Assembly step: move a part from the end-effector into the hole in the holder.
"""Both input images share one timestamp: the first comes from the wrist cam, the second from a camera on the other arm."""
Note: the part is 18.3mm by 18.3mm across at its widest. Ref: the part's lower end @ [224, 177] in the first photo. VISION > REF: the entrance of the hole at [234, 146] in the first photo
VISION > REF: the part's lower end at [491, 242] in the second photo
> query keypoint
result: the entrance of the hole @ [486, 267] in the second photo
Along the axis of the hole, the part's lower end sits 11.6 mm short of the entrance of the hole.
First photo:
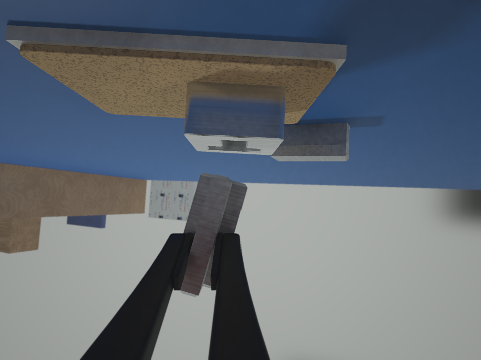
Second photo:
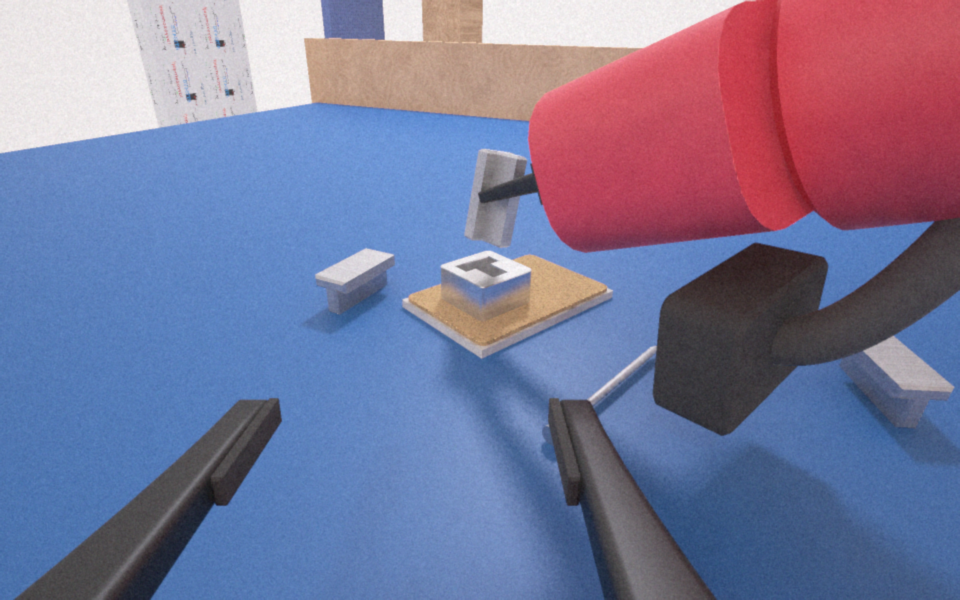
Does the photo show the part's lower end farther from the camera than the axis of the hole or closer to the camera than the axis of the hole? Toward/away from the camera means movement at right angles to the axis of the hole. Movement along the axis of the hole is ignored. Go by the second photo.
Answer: farther
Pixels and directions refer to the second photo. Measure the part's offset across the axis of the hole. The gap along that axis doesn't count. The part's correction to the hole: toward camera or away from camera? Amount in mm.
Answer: Toward camera, 2.0 mm.
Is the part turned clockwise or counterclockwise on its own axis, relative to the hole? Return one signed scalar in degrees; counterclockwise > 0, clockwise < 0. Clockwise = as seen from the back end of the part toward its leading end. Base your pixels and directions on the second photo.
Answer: +1
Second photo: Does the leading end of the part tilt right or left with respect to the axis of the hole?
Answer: left
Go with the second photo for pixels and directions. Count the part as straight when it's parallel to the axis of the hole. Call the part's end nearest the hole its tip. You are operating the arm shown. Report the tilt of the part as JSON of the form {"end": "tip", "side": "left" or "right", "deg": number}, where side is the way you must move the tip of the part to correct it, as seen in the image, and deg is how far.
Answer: {"end": "tip", "side": "right", "deg": 9}
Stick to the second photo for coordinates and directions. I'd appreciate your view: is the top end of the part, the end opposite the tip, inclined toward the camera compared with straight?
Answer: No
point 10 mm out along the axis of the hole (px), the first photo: [232, 173]
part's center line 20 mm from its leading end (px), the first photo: [208, 230]
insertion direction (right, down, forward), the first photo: [0.05, -1.00, 0.07]
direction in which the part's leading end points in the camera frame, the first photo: [0.27, -0.96, 0.06]
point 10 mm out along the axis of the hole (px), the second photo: [486, 247]
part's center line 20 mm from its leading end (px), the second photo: [499, 200]
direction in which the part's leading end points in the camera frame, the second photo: [-0.18, 0.93, 0.31]
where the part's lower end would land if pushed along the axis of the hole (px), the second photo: [490, 265]
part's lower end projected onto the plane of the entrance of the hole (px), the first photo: [226, 146]
